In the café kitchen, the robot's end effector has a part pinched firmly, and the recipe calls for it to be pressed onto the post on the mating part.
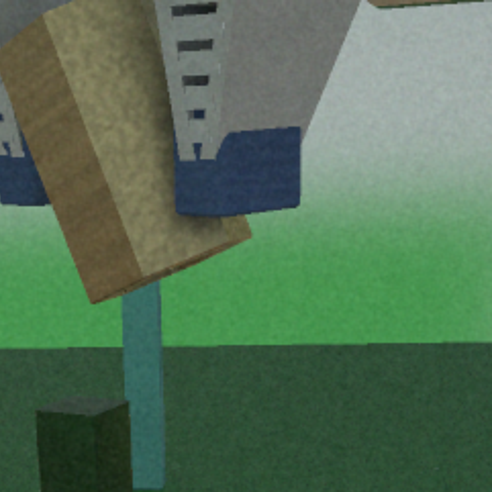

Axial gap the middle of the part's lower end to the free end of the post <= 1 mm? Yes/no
no
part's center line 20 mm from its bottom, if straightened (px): [169, 132]
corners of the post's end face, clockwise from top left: [32, 410], [71, 395], [131, 400], [94, 415]

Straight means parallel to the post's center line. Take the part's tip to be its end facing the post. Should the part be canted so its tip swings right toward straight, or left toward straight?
Left

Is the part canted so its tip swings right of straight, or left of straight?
Right
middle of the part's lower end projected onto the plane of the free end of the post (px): [176, 426]

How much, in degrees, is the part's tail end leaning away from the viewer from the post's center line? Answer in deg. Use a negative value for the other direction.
10.3

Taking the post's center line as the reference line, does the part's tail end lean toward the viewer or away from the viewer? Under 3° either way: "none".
away
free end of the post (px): [82, 405]

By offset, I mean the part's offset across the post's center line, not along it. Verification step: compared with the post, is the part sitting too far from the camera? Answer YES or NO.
NO

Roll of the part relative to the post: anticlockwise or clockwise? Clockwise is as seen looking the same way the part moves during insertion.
clockwise

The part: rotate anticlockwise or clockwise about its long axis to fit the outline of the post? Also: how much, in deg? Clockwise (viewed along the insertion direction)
17.9° anticlockwise
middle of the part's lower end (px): [172, 271]
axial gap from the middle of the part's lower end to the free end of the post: 24 mm
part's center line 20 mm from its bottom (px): [124, 144]
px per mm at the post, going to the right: 5.7
